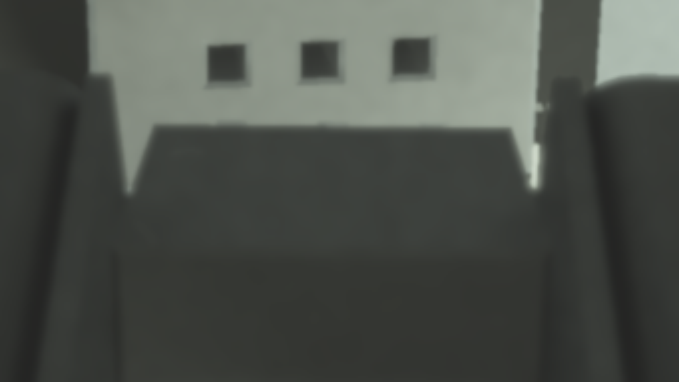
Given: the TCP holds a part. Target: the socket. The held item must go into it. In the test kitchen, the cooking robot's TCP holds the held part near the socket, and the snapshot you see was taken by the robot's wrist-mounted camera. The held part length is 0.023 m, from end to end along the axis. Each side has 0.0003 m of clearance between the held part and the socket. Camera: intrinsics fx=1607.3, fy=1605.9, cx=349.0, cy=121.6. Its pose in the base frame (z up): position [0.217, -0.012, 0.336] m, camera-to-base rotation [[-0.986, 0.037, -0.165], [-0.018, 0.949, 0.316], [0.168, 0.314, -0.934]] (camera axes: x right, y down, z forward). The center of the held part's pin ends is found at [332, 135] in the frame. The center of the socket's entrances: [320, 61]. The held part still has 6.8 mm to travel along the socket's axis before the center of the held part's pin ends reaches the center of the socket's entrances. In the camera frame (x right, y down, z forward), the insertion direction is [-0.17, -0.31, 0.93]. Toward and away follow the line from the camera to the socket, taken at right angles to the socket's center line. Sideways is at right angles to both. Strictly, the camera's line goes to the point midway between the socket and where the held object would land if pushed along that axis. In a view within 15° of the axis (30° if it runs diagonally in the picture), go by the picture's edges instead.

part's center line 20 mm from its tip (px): [331, 297]
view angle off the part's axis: 18°
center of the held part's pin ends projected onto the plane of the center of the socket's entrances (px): [313, 95]
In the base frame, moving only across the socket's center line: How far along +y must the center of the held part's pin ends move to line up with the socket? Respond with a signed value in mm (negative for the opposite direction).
-2
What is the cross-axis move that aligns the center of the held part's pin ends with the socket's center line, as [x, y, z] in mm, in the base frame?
[-0.4, -2.0, 0.0]
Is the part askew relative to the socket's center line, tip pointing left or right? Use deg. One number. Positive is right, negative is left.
8
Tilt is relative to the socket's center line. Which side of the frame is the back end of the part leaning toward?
Left
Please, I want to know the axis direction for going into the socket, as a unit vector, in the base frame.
[0.00, 0.00, -1.00]
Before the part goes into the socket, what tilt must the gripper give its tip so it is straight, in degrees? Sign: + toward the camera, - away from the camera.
+5°
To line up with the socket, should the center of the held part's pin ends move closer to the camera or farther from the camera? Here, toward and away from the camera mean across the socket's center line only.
closer
